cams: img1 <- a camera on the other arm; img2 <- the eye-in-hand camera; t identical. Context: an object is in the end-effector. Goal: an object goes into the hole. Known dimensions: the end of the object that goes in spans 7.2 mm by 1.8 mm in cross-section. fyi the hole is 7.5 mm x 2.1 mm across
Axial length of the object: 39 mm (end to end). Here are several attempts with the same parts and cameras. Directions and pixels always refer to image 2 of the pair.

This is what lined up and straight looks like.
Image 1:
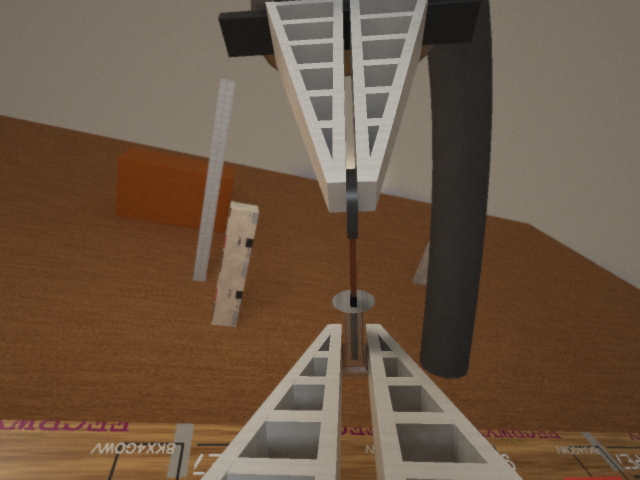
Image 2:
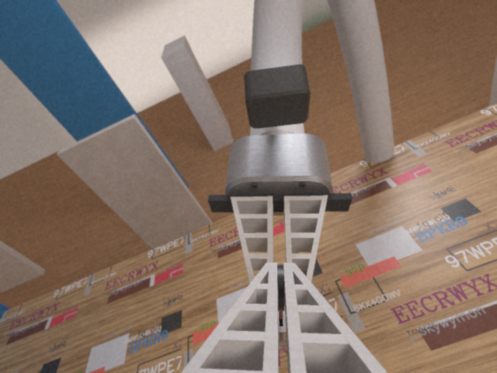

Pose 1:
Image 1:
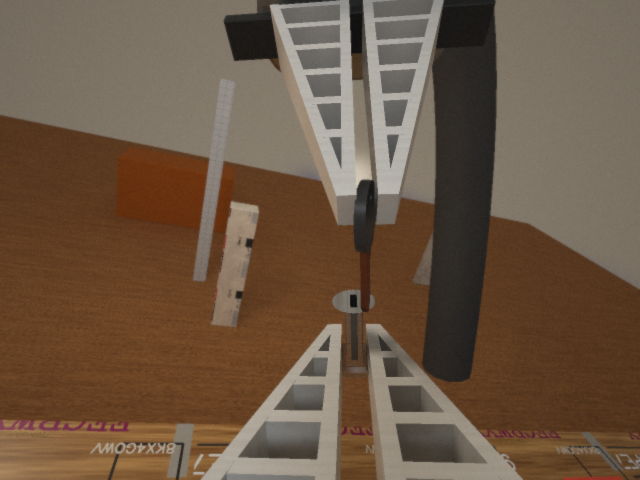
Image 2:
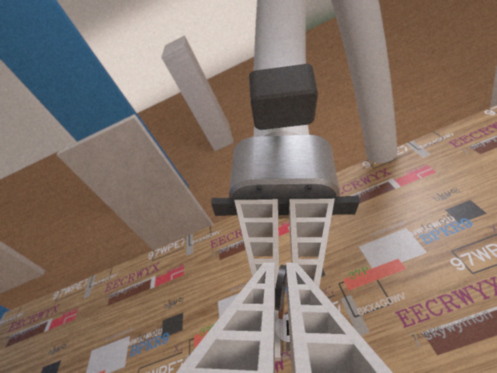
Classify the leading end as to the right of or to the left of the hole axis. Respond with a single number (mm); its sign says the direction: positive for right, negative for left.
-3.8
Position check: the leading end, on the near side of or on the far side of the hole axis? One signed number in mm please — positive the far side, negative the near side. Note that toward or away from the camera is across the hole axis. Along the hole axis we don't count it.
5.0
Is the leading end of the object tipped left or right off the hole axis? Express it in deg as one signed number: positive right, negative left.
0
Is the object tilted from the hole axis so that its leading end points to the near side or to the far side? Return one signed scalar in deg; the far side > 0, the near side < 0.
0
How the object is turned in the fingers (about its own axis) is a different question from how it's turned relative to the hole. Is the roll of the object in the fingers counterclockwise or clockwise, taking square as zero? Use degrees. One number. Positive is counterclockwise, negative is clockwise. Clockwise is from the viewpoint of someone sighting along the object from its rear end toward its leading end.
-12
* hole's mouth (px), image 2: [288, 327]
